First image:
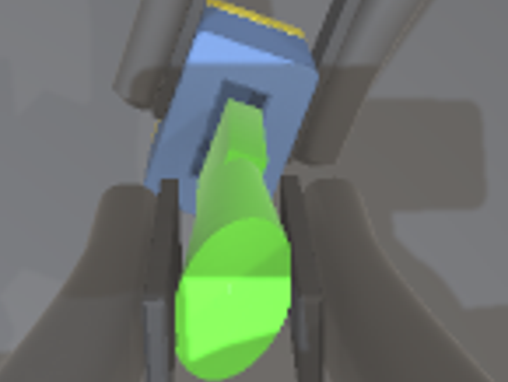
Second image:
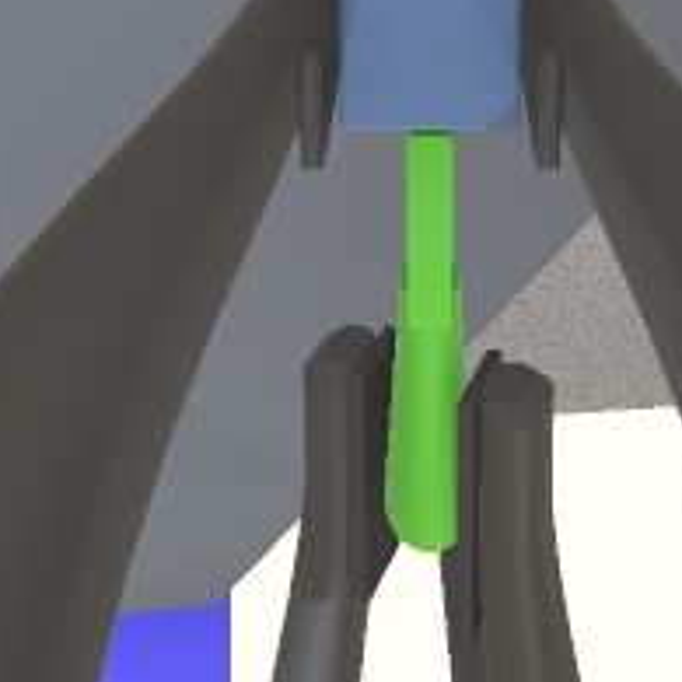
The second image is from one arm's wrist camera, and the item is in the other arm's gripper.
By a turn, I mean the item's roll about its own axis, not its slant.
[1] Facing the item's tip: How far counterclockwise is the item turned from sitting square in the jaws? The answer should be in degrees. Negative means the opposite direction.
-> 21
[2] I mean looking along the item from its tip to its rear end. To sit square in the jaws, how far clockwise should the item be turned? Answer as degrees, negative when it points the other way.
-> 21
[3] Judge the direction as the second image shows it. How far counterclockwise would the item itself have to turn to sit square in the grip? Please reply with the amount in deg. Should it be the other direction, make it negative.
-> -21
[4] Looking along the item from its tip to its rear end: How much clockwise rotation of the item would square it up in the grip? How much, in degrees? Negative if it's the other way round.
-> 21
